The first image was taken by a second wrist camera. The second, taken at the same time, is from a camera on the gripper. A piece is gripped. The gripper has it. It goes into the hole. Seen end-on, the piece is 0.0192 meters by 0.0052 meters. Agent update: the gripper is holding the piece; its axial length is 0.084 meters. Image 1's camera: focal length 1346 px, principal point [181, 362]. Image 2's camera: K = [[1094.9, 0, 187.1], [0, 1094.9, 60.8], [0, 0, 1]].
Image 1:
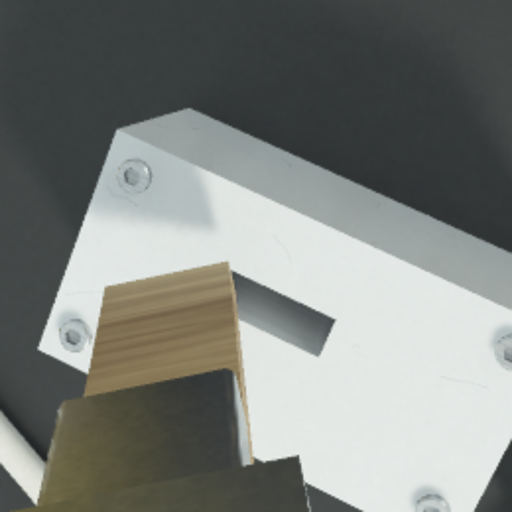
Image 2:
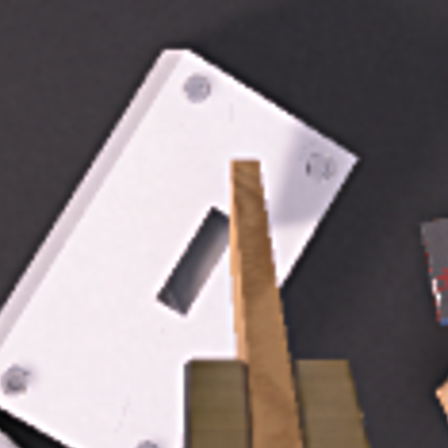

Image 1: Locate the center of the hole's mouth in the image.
[267, 310]
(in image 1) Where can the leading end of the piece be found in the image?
[170, 289]
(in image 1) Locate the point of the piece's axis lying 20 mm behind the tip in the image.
[168, 332]
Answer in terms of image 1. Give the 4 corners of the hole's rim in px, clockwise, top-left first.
[216, 262], [336, 319], [318, 358], [200, 301]
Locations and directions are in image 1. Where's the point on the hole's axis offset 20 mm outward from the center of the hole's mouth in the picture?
[232, 341]
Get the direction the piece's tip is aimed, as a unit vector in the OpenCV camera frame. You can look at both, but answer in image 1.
[0.00, -0.35, 0.94]
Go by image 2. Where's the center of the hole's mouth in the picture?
[198, 261]
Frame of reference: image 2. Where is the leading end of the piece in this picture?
[244, 207]
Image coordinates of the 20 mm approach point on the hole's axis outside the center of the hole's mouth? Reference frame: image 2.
[215, 282]
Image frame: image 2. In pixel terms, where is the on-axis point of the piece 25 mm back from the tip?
[250, 271]
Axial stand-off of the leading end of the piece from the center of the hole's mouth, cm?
1.0 cm
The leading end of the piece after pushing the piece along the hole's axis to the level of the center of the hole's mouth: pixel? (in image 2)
[234, 200]
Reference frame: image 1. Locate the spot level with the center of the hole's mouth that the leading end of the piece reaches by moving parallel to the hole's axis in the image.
[190, 275]
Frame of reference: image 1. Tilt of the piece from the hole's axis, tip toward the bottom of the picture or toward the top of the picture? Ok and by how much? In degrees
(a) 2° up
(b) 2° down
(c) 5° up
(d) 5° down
c
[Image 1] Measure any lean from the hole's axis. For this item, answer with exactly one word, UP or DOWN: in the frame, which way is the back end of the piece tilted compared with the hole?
DOWN
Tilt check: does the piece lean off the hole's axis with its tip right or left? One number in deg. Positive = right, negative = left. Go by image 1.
-18
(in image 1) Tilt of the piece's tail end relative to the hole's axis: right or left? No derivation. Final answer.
right
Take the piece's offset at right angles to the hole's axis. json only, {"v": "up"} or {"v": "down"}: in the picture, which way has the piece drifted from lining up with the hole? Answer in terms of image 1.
{"v": "up"}
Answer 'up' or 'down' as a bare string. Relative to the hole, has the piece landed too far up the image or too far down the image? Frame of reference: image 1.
up
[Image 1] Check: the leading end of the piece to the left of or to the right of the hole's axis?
left
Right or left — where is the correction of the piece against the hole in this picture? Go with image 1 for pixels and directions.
Right
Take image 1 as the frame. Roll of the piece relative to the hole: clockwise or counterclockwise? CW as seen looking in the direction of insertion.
counterclockwise
